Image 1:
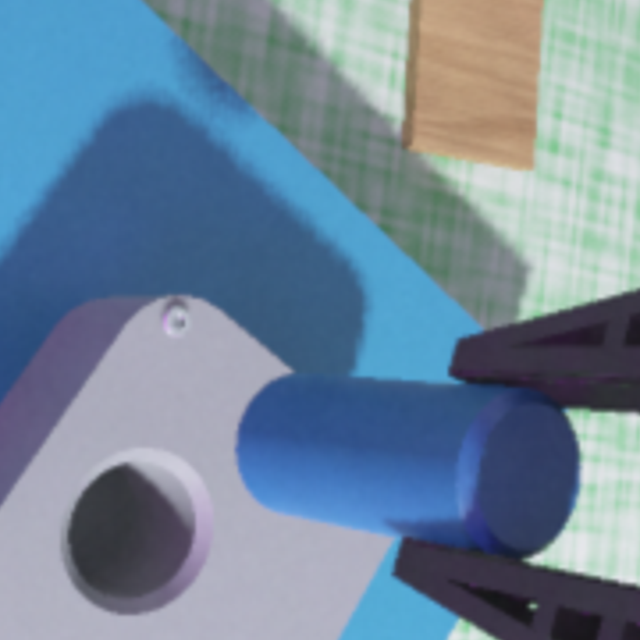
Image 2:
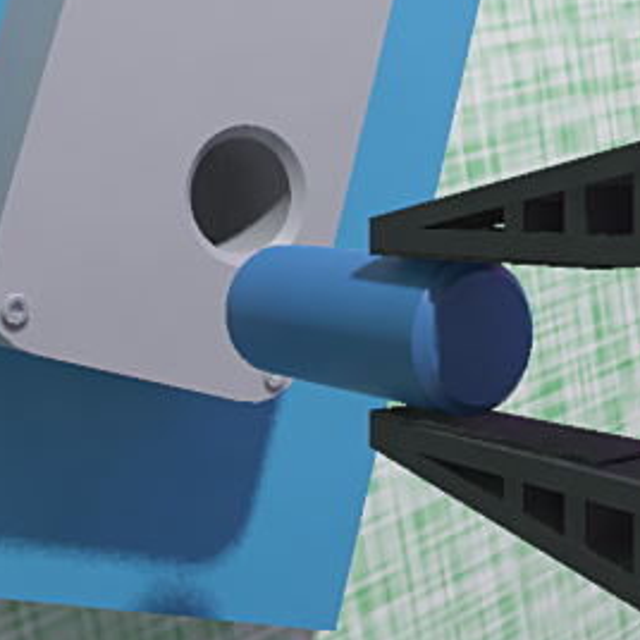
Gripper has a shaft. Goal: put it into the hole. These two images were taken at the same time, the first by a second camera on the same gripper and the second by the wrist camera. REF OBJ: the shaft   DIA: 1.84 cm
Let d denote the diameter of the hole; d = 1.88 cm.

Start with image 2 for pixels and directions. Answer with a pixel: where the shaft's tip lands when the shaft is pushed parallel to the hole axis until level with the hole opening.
(209, 299)
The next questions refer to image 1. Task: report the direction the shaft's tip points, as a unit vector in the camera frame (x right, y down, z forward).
[-0.66, -0.01, 0.75]
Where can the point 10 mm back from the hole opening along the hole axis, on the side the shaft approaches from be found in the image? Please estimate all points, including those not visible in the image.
(174, 540)
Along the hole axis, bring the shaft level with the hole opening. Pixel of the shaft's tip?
(218, 433)
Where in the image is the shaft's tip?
(290, 442)
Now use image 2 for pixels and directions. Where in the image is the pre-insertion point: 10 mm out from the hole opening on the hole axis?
(283, 196)
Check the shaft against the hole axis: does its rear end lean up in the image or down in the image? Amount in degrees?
0 degrees
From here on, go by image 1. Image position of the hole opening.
(140, 531)
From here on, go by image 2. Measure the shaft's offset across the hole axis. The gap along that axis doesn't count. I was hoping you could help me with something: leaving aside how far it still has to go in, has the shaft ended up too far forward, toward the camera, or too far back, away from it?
forward
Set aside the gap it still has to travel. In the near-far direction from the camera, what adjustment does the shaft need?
Move it farther from the camera.
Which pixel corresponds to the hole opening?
(248, 195)
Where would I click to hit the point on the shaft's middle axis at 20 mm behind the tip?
(356, 319)
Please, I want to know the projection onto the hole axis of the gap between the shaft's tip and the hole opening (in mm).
19
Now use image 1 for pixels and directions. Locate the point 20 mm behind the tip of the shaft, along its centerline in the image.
(383, 455)
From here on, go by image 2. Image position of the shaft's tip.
(276, 308)
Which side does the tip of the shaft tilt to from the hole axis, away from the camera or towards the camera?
away
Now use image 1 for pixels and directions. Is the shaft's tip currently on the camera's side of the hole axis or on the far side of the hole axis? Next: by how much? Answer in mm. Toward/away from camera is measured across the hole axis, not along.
9 mm to the far side
